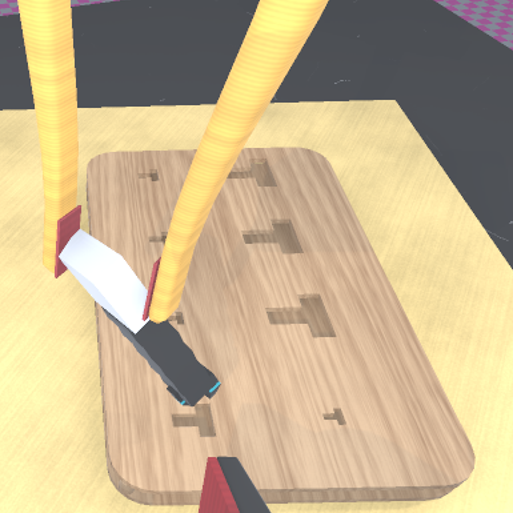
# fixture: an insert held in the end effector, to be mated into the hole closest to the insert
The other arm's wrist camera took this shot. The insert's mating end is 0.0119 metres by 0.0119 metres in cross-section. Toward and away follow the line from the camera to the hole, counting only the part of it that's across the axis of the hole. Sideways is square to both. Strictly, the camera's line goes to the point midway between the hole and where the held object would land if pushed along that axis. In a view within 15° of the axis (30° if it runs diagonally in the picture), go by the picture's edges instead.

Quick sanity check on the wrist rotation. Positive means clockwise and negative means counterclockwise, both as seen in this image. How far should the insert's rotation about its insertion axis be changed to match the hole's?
30°

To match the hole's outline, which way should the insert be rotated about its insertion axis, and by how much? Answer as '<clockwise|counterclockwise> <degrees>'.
clockwise 30

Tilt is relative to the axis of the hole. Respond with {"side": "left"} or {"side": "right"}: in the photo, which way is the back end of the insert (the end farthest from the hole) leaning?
{"side": "left"}

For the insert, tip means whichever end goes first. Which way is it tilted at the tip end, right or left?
right

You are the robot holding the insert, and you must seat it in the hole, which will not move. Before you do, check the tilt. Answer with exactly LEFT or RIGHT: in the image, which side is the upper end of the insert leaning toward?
LEFT
